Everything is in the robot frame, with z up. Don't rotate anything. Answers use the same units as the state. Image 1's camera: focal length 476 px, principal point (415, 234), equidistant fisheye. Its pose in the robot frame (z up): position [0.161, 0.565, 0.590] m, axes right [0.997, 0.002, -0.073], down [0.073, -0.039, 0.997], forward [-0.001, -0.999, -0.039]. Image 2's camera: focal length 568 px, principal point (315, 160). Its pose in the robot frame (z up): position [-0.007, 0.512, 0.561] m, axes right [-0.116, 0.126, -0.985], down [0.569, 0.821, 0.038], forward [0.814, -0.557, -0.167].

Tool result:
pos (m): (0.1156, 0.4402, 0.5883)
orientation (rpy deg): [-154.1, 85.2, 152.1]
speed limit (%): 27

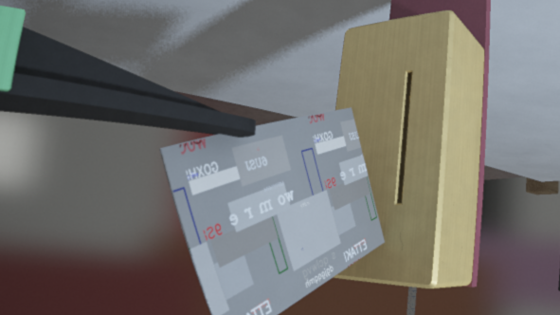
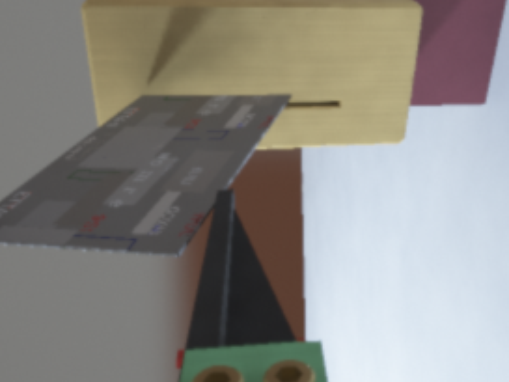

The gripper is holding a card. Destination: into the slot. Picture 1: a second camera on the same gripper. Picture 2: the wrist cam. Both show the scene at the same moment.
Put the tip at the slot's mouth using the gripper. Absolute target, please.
(0.1281, 0.4345, 0.5699)
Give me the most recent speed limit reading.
27%
